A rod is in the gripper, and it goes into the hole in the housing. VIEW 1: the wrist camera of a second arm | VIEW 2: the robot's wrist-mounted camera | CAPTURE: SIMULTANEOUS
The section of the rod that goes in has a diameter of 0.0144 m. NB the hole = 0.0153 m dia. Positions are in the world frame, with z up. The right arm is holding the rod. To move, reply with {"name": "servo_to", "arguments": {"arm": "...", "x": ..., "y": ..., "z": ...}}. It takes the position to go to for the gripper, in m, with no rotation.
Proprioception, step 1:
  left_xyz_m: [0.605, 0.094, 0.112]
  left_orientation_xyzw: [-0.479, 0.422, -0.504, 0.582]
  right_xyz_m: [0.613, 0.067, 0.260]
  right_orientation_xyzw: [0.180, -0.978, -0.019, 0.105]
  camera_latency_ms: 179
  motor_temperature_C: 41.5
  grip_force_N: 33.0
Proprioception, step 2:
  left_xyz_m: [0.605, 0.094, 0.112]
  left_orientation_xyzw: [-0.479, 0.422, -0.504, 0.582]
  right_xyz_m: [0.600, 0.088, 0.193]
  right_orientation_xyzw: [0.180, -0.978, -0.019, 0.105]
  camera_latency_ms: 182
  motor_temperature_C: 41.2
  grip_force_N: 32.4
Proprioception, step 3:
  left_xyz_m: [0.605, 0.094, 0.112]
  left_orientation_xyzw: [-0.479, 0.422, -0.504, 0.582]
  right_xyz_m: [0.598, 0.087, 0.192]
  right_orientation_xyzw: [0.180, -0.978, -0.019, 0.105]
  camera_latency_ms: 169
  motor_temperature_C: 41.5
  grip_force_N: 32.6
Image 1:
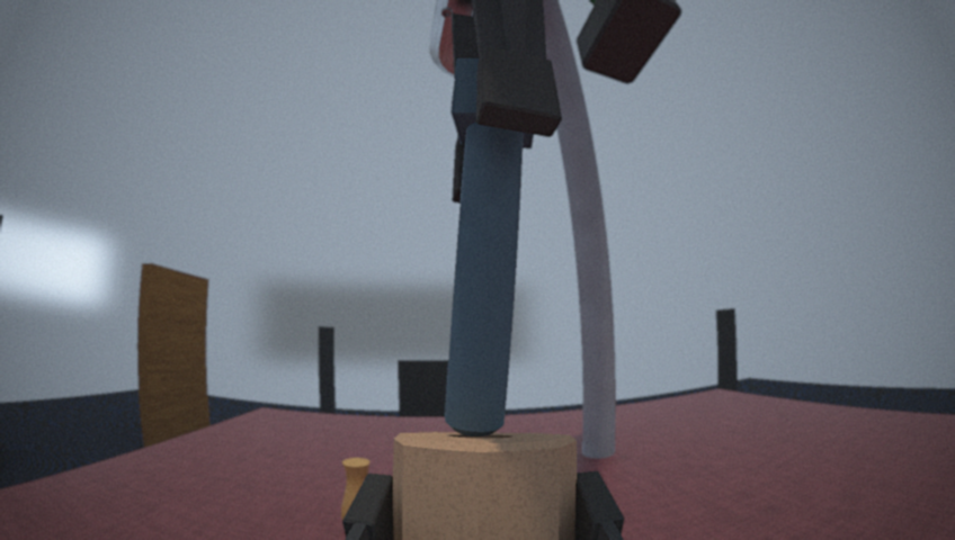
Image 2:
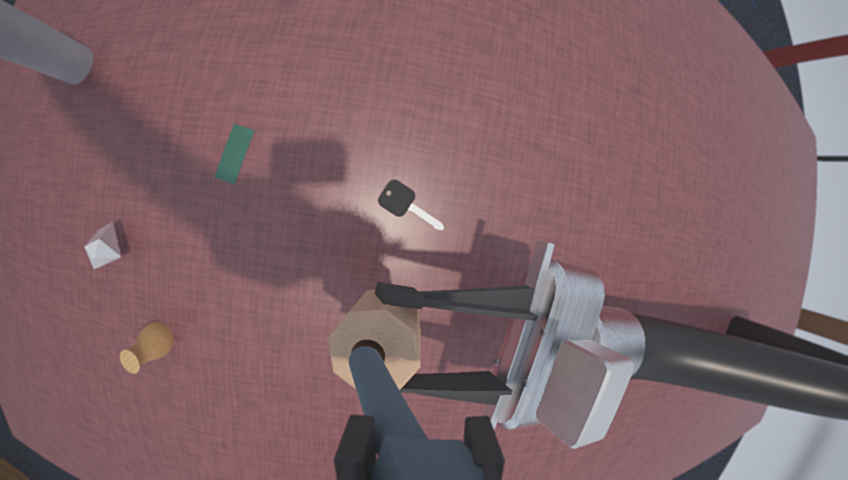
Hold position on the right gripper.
{"name": "servo_to", "arguments": {"arm": "right", "x": 0.598, "y": 0.087, "z": 0.192}}
